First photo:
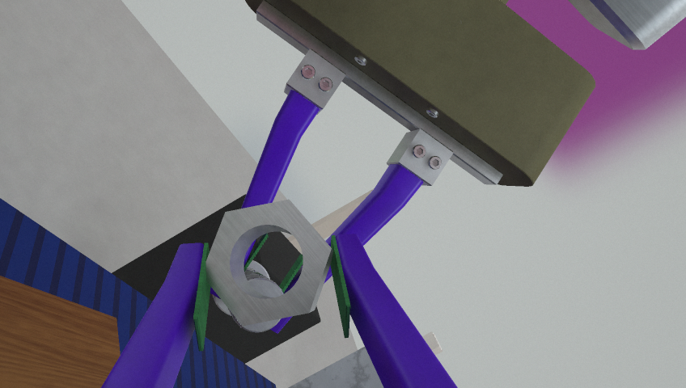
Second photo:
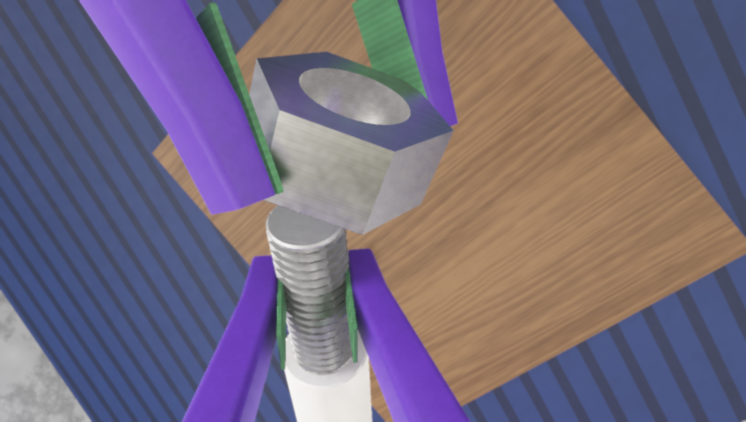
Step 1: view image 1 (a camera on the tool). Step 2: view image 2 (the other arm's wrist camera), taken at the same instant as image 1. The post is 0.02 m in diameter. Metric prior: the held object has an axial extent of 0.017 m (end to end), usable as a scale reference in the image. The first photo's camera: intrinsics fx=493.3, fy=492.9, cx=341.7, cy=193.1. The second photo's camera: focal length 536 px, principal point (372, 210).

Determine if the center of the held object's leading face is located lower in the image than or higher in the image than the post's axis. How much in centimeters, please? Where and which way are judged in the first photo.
Higher, 1.61 cm
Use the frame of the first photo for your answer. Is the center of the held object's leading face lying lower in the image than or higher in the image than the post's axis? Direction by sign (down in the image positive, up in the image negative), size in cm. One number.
-1.61
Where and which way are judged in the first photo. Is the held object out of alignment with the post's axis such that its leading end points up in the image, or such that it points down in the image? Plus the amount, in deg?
Down, 7°
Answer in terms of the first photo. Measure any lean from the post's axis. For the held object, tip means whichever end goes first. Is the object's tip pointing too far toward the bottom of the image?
Yes
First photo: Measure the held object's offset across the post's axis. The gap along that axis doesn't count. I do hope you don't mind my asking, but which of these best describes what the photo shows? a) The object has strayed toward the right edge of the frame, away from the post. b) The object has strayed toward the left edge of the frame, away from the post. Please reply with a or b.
a
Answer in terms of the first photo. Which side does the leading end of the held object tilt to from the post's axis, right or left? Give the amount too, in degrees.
Right, 19°
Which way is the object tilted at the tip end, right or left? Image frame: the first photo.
Right
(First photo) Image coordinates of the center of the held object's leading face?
(276, 264)
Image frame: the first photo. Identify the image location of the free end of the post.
(259, 305)
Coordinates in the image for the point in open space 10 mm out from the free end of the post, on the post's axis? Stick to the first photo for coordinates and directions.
(263, 309)
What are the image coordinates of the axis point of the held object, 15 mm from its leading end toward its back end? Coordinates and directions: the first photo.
(267, 261)
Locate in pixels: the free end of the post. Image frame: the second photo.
(305, 218)
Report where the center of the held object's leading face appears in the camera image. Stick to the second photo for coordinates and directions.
(330, 173)
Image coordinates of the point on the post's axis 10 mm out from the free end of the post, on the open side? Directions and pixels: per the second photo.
(300, 187)
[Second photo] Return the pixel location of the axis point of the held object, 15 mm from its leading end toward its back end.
(352, 104)
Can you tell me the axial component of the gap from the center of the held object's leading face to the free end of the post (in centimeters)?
2.45 cm
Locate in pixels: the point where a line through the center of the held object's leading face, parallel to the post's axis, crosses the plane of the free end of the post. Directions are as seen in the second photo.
(339, 259)
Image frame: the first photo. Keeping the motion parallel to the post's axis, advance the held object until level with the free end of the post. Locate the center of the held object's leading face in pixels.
(264, 259)
